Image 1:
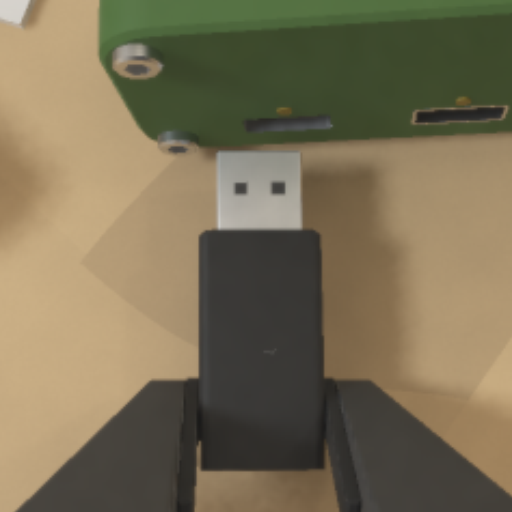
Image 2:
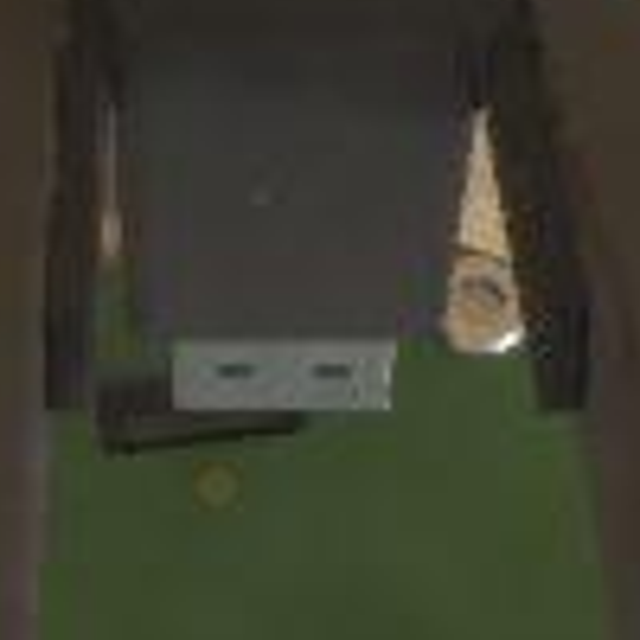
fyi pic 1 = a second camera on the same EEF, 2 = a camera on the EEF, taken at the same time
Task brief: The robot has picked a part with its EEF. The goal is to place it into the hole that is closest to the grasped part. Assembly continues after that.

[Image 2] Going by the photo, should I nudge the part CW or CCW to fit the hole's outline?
Nudge it 7° CCW.

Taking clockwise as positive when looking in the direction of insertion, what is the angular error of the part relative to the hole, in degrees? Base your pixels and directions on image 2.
7°

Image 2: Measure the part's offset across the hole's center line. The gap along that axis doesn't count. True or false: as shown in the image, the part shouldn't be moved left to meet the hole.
False

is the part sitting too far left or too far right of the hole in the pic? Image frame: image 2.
too far right
